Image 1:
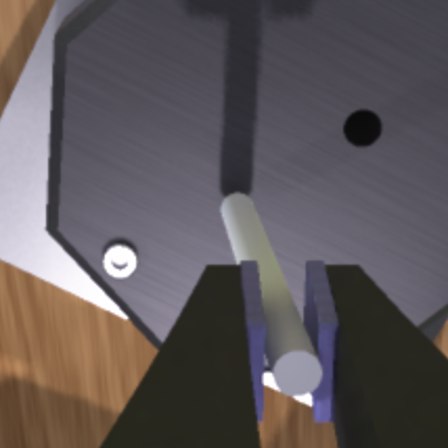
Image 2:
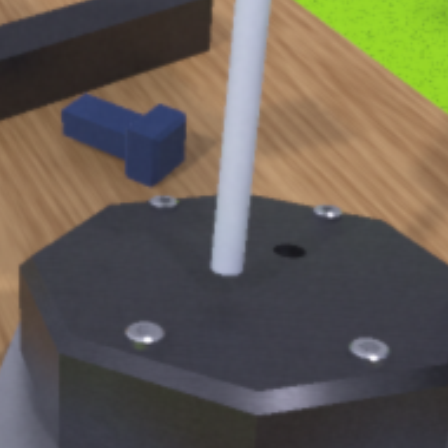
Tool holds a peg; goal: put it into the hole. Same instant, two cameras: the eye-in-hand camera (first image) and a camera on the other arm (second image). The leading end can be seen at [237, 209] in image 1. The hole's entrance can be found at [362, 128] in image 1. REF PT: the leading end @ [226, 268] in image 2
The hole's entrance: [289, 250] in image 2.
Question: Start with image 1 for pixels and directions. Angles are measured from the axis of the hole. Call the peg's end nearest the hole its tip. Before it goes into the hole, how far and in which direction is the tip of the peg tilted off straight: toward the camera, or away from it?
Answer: 2.0° away from the camera
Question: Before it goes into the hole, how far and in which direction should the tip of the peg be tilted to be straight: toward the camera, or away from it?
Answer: 2.0° toward the camera
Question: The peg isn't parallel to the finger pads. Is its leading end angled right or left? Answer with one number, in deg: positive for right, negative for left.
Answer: -2.8
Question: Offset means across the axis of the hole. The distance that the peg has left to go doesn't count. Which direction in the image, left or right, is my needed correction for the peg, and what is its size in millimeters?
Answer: Right, 17.9 mm
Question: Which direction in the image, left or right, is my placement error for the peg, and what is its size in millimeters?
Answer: Left, 17.9 mm
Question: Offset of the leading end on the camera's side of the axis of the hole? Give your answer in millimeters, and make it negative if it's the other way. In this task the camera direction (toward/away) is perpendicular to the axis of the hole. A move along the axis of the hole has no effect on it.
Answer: -4.0
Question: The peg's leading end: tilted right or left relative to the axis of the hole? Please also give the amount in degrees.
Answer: 3.6 degrees left
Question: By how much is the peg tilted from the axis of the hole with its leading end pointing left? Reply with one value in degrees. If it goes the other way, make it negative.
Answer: +3.6
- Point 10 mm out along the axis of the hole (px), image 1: [373, 147]
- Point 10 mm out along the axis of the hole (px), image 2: [296, 187]
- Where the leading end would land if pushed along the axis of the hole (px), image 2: [224, 294]
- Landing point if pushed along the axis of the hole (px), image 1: [236, 200]
